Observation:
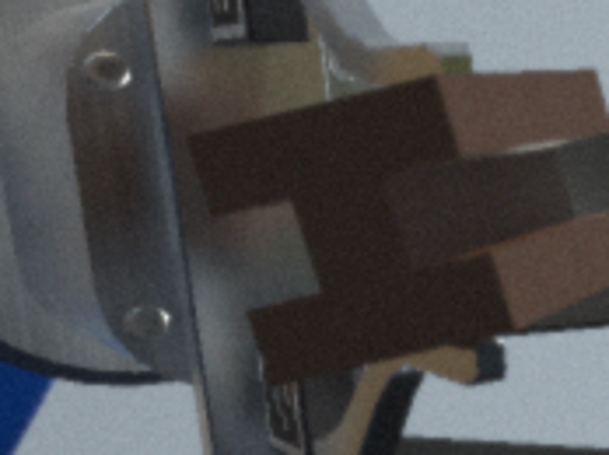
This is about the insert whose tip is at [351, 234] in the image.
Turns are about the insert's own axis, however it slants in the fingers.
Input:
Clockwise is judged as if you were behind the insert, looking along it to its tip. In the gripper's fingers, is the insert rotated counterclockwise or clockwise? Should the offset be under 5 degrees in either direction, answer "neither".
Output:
clockwise
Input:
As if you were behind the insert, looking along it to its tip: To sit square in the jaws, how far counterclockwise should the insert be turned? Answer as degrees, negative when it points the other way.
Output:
+11
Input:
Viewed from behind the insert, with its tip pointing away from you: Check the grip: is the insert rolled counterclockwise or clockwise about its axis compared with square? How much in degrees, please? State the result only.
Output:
clockwise, 11 degrees
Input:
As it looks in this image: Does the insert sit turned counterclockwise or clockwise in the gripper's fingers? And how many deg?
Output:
counterclockwise, 11 degrees
